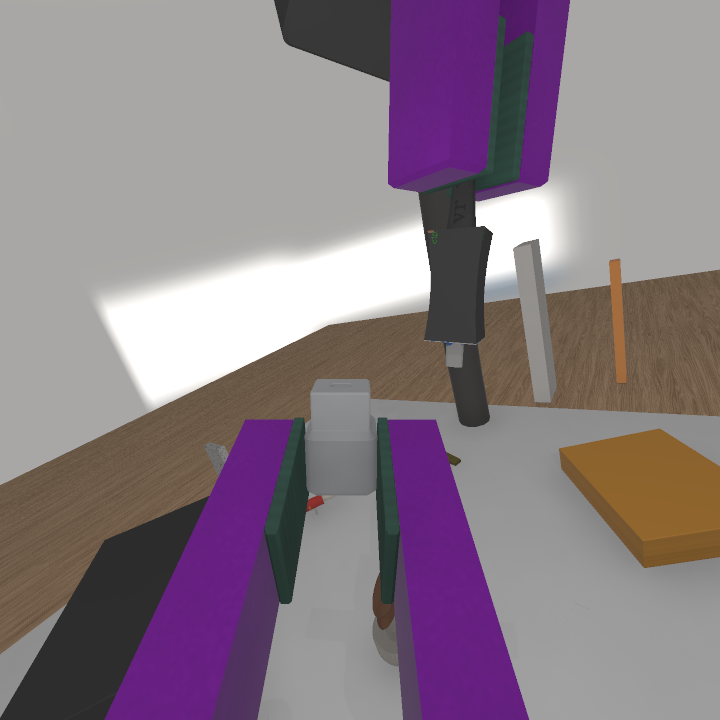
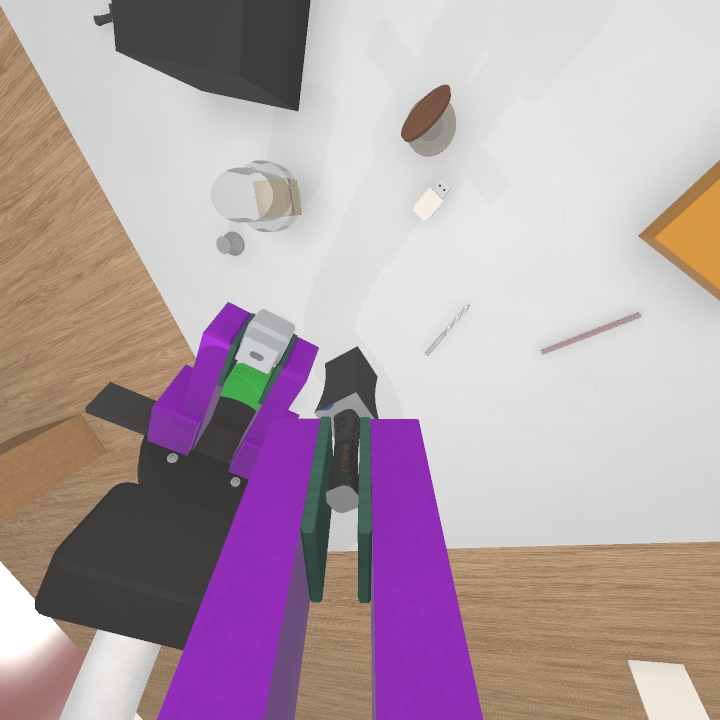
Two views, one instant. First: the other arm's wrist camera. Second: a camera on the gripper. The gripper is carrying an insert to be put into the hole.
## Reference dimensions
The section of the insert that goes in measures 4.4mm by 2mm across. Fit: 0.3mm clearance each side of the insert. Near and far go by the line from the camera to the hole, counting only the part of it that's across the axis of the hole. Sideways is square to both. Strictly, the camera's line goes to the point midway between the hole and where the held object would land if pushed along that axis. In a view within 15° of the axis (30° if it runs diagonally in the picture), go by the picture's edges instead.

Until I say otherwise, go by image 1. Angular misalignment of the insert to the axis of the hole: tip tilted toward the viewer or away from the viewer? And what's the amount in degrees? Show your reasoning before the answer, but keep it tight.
If it were straight, the insert would be seen about 76° from end-on
It's seen about 77° from end-on
Its rear end leans 77 - 76 = 1° away from the viewer, so its tip points toward the viewer
So: Toward, 1°

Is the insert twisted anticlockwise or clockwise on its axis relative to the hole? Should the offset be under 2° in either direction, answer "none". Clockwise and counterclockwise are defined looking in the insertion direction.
Clockwise

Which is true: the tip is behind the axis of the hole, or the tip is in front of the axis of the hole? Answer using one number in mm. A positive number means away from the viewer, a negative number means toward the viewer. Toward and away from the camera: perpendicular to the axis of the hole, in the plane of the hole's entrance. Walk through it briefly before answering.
Image 1: tip at (453, 366), hole at (341, 385)
Image 2: tip at (352, 359), hole at (256, 356)
Let g be the gap along the axis, d the offset away from image 1's camera, and s the offset to the right in image 1
s ≈ 26.4 mm
In image 1 it looks 4.4 mm out along the axis: 0.95 g + 0.31 d - 0.06 s = 4.4
In image 2 it looks -14.6 mm out along the axis: 0.55 g - 0.84 d + 0.05 s = -14.6
Solving: g = 0.1 mm, d = 19.0 mm
So: 19.0

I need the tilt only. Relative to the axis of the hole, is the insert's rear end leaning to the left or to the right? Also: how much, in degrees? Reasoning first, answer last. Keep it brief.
Tip at (453, 366)
30 mm back along its center line: (460, 246)
If it were straight, that would be at (462, 246)
The difference has a component of 1.2 px to the left
At about 4.24 px/mm, that's 1.2 / 4.24 = 0.3 mm
Its rear end leans asin(0.3 / 30) = 1° that way, so its tip points to the right
So: Left, 1°

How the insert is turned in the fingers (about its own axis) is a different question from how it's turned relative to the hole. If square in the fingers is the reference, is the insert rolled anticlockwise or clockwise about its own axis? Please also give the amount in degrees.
Anticlockwise, 31°
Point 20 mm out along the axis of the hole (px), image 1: (340, 292)
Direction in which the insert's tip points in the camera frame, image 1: [0.01, 0.98, 0.22]
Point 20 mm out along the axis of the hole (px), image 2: (236, 389)
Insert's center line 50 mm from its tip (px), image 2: (344, 470)
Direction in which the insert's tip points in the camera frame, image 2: [0.01, -0.46, 0.89]
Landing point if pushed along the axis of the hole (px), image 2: (352, 359)
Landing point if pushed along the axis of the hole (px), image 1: (453, 367)
